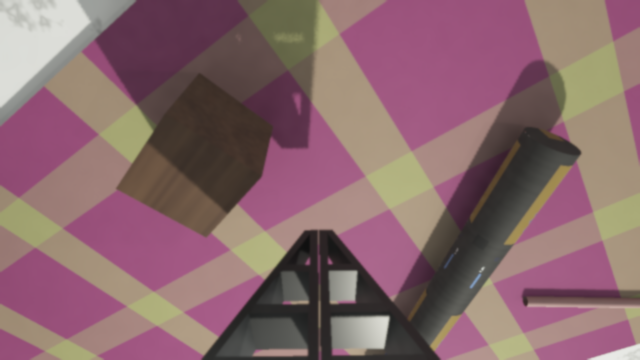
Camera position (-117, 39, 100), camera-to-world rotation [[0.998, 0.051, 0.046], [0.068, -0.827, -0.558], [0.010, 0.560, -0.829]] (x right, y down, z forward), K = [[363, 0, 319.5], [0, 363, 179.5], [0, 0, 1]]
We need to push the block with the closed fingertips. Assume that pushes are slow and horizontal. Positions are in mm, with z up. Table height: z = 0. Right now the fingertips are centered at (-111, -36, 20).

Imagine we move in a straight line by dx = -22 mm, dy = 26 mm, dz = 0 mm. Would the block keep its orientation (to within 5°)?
No.

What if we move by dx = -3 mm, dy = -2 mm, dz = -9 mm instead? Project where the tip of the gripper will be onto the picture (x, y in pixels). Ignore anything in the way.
(309, 224)

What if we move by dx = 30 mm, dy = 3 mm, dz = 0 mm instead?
(420, 238)

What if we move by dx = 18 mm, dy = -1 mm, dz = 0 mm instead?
(378, 244)

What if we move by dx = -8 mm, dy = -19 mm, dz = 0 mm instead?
(291, 282)
